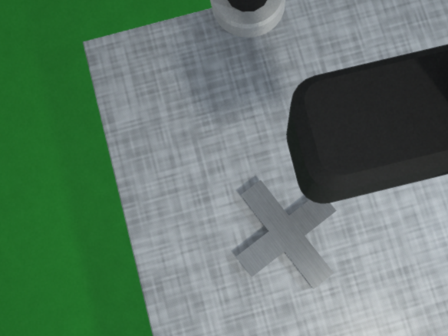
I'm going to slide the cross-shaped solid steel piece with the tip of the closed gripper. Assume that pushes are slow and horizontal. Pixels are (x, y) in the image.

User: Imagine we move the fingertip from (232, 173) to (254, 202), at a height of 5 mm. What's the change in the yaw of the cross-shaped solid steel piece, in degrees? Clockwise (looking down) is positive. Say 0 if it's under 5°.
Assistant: 0
